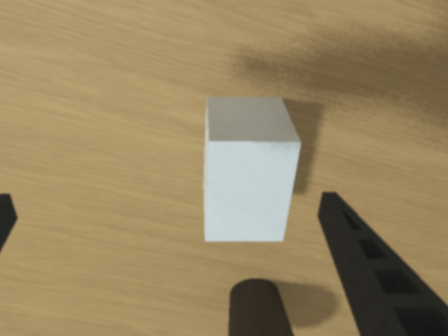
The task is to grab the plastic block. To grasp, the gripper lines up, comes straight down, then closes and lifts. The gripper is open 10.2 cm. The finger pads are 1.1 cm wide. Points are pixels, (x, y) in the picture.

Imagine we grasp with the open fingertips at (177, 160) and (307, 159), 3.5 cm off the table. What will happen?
It's held firmly, and lifts cleanly.
